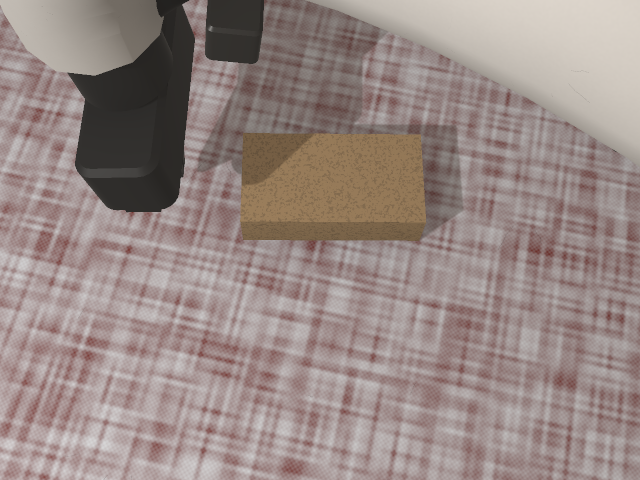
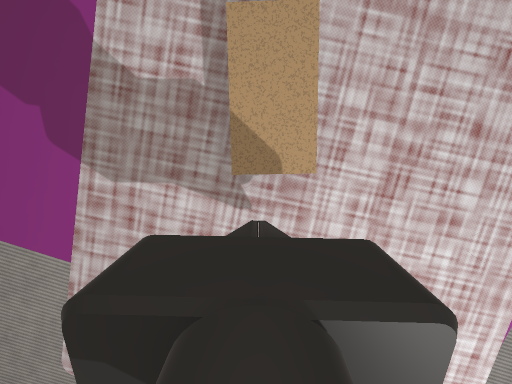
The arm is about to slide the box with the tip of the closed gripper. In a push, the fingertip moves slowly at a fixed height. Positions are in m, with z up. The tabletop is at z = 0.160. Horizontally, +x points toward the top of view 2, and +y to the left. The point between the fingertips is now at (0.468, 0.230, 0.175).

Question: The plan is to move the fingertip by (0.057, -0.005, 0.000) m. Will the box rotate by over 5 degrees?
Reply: No.

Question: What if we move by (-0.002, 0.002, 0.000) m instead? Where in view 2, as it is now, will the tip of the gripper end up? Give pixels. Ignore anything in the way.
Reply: (256, 225)

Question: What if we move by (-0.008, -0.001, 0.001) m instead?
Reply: (259, 233)

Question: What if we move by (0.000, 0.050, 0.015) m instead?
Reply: (190, 228)

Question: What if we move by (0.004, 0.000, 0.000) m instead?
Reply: (258, 218)

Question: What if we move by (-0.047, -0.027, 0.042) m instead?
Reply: (301, 314)
